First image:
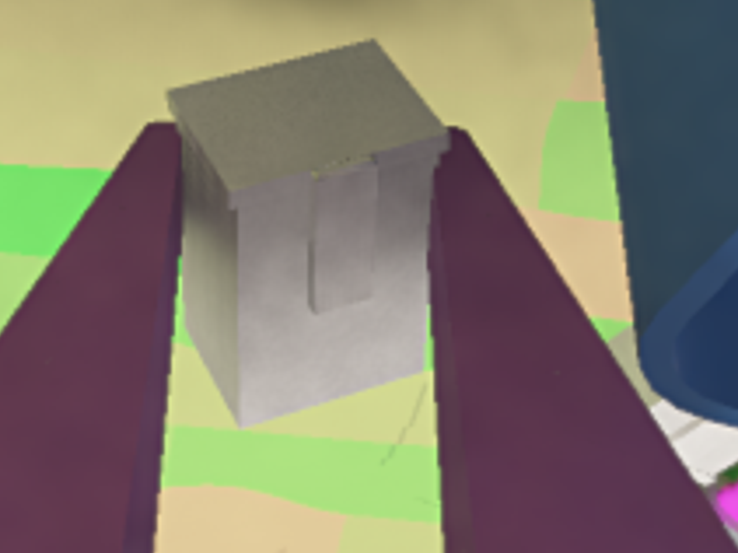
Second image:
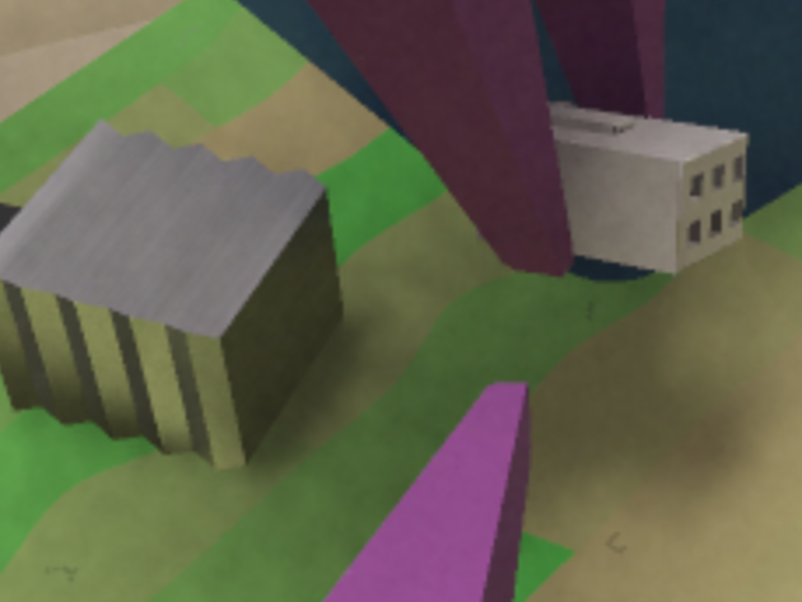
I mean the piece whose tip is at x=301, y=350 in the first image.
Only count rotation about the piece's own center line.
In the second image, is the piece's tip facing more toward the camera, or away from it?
Toward
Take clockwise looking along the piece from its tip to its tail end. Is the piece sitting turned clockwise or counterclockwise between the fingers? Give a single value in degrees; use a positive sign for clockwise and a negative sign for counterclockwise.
24
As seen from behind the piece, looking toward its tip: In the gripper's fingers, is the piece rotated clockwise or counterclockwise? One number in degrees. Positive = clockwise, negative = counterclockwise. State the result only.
-24
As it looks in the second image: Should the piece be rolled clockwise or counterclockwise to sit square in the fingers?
Counterclockwise
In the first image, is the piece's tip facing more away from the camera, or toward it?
Away
